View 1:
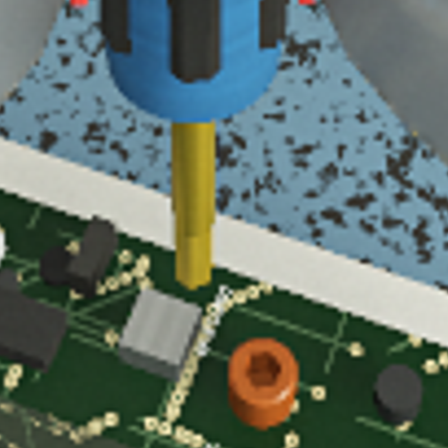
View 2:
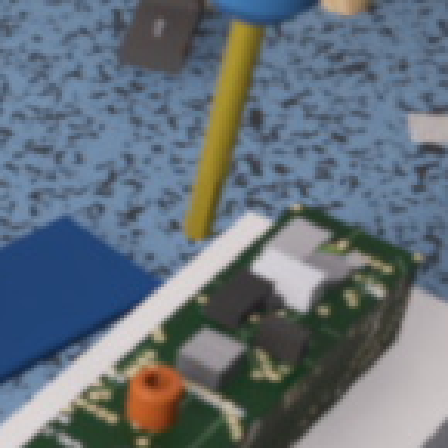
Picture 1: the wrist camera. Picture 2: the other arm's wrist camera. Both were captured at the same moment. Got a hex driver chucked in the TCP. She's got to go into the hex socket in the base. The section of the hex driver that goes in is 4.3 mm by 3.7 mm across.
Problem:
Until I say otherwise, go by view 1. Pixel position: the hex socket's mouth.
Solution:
(262, 369)
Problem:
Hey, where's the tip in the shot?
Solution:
(193, 271)
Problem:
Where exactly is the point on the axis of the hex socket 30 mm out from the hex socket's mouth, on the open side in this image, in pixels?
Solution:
(267, 236)
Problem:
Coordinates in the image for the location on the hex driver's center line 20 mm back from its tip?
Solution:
(193, 160)
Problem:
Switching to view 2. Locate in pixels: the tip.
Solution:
(196, 233)
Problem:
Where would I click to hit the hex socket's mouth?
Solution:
(157, 381)
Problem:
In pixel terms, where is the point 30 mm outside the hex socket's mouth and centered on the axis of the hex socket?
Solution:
(187, 206)
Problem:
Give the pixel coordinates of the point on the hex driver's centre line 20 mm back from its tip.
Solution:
(228, 107)
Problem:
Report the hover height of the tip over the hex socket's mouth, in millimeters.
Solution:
21 mm
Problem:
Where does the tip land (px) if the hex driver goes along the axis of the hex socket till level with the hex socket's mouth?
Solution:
(175, 350)
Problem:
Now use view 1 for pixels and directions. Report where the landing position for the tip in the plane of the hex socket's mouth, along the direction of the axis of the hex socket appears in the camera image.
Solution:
(196, 360)
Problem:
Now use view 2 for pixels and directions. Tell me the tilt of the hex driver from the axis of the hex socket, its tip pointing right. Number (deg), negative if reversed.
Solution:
-3.2
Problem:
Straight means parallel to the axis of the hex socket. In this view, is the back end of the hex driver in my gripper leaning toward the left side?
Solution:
No
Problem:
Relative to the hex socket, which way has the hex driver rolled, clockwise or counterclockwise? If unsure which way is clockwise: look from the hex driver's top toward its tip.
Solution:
Counterclockwise
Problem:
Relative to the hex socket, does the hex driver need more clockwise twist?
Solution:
Yes.
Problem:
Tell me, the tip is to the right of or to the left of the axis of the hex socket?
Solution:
Right
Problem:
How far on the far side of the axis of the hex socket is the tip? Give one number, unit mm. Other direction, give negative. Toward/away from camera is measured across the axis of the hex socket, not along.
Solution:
7
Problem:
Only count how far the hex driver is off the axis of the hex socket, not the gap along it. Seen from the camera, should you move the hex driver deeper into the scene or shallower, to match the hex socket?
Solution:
Shallower
